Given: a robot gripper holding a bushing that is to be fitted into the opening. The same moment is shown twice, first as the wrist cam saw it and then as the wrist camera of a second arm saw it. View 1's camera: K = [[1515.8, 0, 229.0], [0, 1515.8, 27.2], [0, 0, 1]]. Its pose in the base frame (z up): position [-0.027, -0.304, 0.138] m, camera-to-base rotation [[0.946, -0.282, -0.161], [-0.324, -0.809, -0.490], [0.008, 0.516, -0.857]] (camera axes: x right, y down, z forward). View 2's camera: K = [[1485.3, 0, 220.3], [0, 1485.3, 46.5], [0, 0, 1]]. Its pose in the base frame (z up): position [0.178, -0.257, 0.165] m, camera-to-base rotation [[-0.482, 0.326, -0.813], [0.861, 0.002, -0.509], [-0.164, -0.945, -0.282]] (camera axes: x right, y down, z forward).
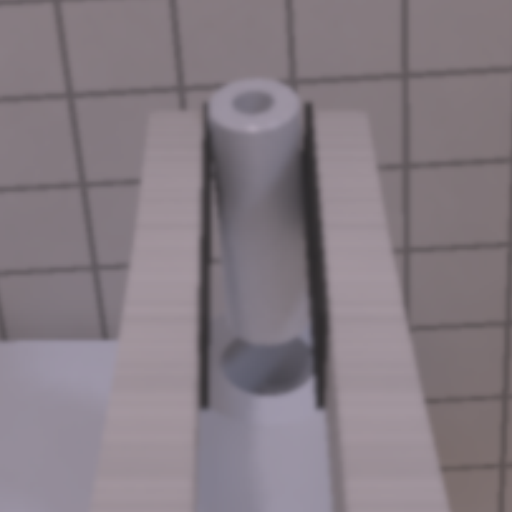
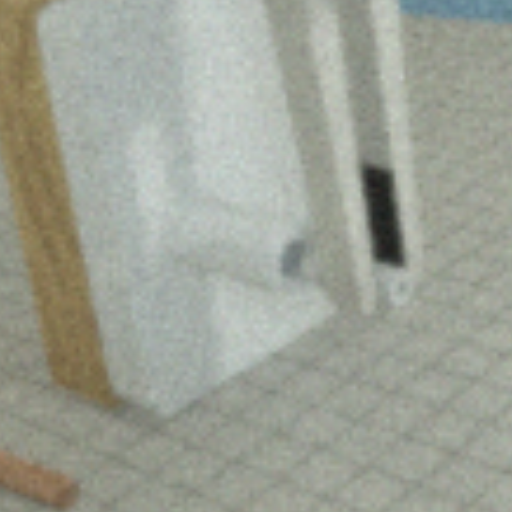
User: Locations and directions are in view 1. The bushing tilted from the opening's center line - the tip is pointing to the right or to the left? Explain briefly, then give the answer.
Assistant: Tip at (268, 315)
20 mm back along its center line: (254, 123)
If it were straight, that would be at (269, 123)
The difference has a component of 14.6 px to the left
At about 12.68 px/mm, that's 14.6 / 12.68 = 1.2 mm
Its rear end leans asin(1.2 / 20) = 3° that way, so its tip points to the right
Answer: right
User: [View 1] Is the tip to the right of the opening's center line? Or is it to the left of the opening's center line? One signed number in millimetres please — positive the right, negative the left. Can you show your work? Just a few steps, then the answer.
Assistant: Tip at (268, 315), opening at (268, 361)
Gap along the axis ≈ 5.1 mm
Pushed straight in, it lands at (268, 360)
Its miss has a component of 0.1 px to the right
Scale that way ≈ 11.45 px/mm
Offset = 0.1 / 11.45 = 0.0 mm
Answer: 0.0
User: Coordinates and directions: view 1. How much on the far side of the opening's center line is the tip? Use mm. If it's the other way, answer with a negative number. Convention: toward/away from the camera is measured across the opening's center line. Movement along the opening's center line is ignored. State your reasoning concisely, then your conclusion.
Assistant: View 1: tip at (268, 315), opening at (268, 361)
View 2: tip at (312, 266), opening at (293, 259)
Let g be the gap along the axis, d the offset away from view 1's camera, and s the offset to the right in view 1
s ≈ 0.0 mm
In view 1 it looks 3.9 mm out along the axis: 0.73 g + 0.69 d = 3.9
In view 2 it looks 0.2 mm across the axis (down is positive): 0.84 d + 0.55 s = 0.2
Solving: g = 5.1 mm, d = 0.2 mm
Answer: 0.2
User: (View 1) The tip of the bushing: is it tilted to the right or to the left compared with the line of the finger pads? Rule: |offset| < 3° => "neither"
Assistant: right
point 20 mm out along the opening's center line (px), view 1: (269, 177)
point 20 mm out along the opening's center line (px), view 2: (368, 282)
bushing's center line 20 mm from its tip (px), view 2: (393, 286)
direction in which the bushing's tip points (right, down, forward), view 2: [-0.71, -0.09, 0.70]
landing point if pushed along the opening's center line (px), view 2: (293, 260)
